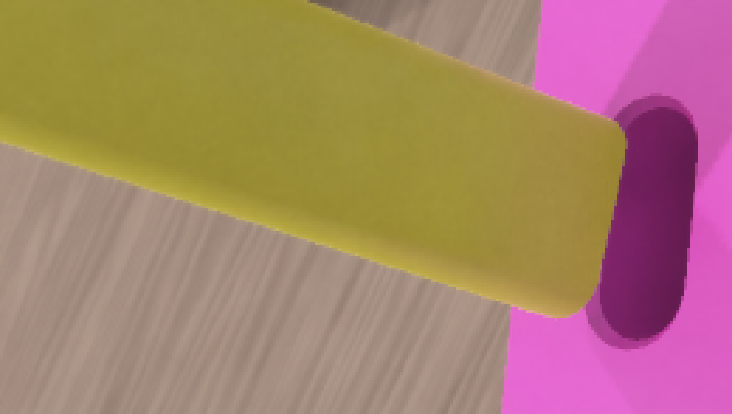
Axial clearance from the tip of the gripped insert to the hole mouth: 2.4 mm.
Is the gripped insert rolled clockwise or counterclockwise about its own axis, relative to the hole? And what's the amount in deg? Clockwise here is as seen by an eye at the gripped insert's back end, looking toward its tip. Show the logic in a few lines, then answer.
Across its tip, its midline runs from (564, 311) to (602, 129)
Matched to the hole, that would run from (564, 311) to (602, 129)
So it's rolled about 0°
Answer: 0°
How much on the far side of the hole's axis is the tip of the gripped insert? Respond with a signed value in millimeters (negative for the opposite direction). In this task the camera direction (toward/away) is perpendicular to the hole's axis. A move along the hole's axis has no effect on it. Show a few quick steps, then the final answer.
Tip at (583, 220), hole at (638, 222)
Gap along the axis ≈ 2.4 mm
Pushed straight in, it lands at (604, 223)
Its miss has a component of 33.8 px to the far side
Scale that way ≈ 8.27 px/mm
Offset = 33.8 / 8.27 = 4.1 mm
Answer: 4.1
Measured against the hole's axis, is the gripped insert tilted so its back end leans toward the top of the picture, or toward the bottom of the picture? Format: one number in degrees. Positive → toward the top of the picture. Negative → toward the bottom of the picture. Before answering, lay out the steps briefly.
Tip at (583, 220)
50 mm back along its center line: (139, 62)
If it were straight, that would be at (104, 149)
The difference has a component of 90.3 px toward the top of the picture
At about 12.28 px/mm, that's 90.3 / 12.28 = 7.4 mm
Its back end leans asin(7.4 / 50) = 9° that way, so its tip points toward the bottom of the picture
Answer: 9
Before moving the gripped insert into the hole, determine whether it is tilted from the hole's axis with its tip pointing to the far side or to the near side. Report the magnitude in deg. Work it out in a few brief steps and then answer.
If it were straight, the gripped insert would be seen about 47° from end-on
It's seen about 45° from end-on
Its back end leans 47 - 45 = 2° to the near side, so its tip points to the far side
Answer: Far side, 2°
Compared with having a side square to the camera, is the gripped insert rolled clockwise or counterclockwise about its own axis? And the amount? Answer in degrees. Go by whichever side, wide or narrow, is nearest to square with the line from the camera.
Counterclockwise, 17°
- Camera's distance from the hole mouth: 16.6 cm
